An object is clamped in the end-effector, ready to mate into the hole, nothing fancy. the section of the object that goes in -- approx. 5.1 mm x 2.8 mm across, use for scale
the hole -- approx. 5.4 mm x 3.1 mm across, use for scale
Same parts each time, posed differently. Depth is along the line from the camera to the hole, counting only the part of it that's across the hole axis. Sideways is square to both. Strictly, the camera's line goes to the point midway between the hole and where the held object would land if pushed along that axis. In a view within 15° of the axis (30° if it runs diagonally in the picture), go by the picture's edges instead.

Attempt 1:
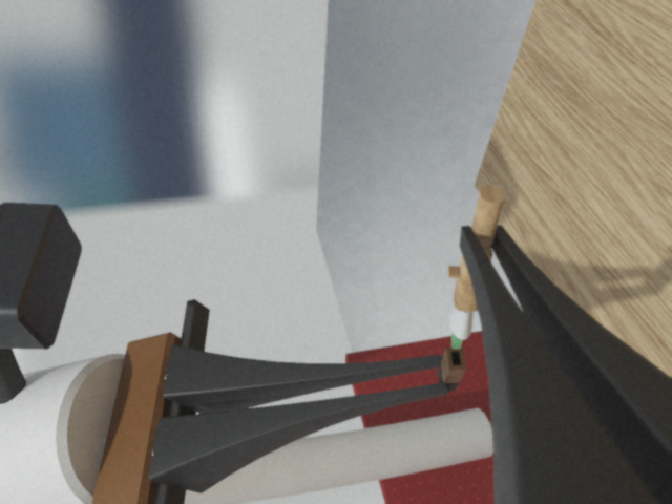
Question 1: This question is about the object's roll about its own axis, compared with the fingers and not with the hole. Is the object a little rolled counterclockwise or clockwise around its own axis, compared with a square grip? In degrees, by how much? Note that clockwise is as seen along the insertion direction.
6° clockwise

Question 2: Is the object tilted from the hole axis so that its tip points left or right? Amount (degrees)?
5° right

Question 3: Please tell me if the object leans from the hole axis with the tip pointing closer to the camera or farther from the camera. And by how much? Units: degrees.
10° closer

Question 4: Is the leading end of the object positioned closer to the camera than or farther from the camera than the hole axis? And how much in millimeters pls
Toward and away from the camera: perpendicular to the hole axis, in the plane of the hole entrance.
4.4 mm farther

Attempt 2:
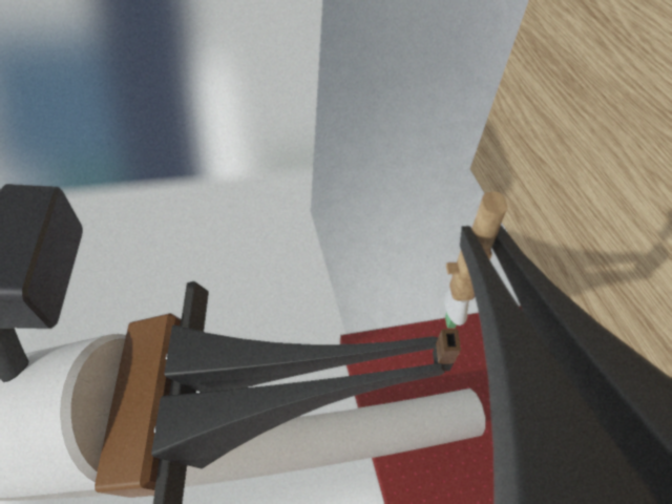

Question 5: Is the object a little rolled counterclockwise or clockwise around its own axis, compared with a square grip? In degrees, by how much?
3° counterclockwise

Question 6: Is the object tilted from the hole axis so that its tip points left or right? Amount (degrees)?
1° right

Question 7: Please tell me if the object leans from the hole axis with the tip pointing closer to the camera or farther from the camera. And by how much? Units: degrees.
3° closer

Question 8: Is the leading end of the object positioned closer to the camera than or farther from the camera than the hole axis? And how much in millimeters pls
5.1 mm farther

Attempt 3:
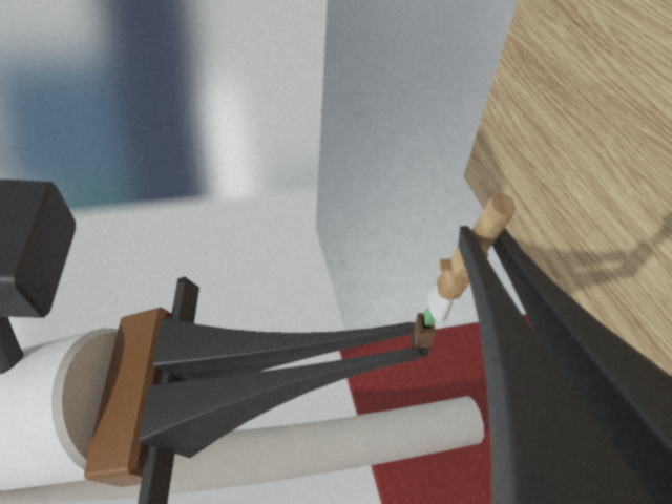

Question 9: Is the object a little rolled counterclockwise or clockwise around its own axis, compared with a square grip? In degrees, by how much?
0°

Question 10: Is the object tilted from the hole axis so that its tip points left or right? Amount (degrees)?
9° left

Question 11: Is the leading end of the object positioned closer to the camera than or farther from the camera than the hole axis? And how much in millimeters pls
1.1 mm closer
